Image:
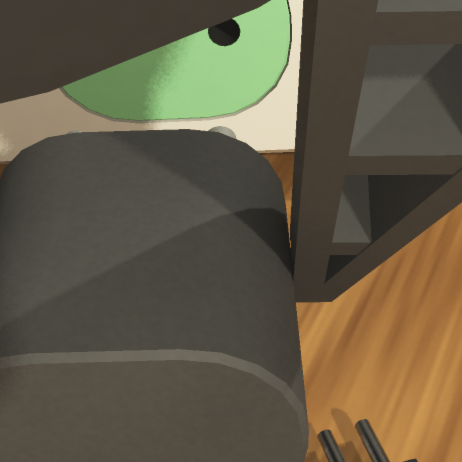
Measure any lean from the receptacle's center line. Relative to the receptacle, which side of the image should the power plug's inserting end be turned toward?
Right
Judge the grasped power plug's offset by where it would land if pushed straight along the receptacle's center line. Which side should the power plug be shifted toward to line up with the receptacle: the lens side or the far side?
the lens side
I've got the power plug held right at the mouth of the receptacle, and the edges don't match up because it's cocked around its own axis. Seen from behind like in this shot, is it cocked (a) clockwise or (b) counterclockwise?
a
